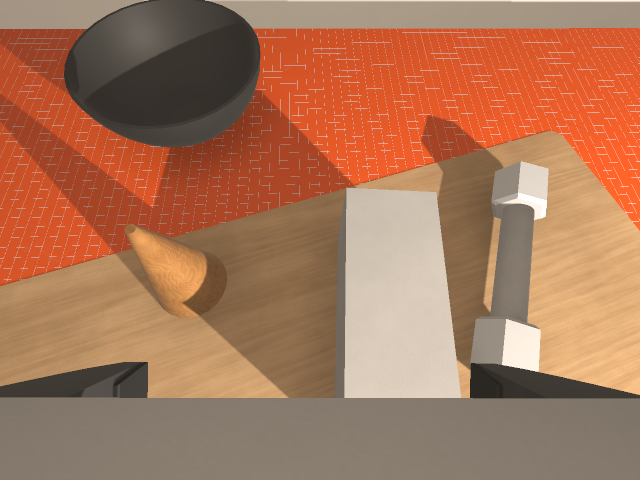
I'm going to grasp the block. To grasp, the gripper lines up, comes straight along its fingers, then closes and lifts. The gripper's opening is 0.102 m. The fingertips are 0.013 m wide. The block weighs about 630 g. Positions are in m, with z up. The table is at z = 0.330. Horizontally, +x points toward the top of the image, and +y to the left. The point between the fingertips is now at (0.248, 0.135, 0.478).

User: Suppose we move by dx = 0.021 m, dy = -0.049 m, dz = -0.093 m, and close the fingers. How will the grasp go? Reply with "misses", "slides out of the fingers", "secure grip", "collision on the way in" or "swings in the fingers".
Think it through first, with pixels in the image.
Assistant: Open fingertips: (307, 346) and (474, 346)
Their height above the table: 0.055 m
Way in: clear.
The fingers overlap it by 0.025 m from their tips.
Width at the pads: 0.060 m
Once gripped, the pads press on it head-on.
Weight: about 630 g
Center of mass: (384, 316)
The pads can hold that.
Answer: secure grip

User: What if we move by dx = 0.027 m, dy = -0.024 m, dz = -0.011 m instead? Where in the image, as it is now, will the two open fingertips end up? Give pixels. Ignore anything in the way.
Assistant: (239, 303) and (504, 306)

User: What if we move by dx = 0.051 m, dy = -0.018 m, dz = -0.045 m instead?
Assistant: (246, 273) and (447, 275)

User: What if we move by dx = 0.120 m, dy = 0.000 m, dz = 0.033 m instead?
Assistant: (176, 30) and (449, 37)

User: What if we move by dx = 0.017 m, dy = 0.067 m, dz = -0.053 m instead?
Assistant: (65, 344) and (278, 345)
